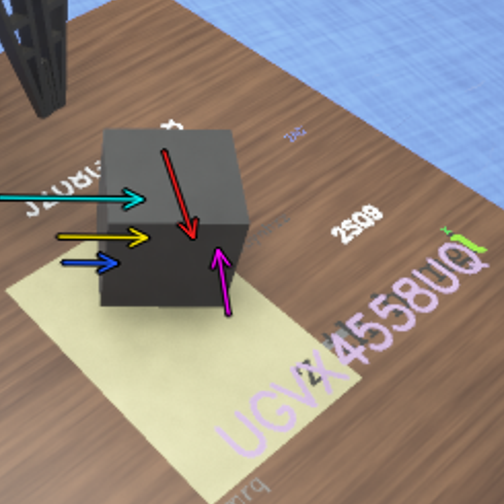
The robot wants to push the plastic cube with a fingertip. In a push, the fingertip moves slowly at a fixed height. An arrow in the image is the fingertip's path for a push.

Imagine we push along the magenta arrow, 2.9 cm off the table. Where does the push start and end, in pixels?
From (228, 314) to (218, 250)

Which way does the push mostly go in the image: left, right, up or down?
up

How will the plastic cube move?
It slides, and turns counterclockwise by about 25° (seen from above).
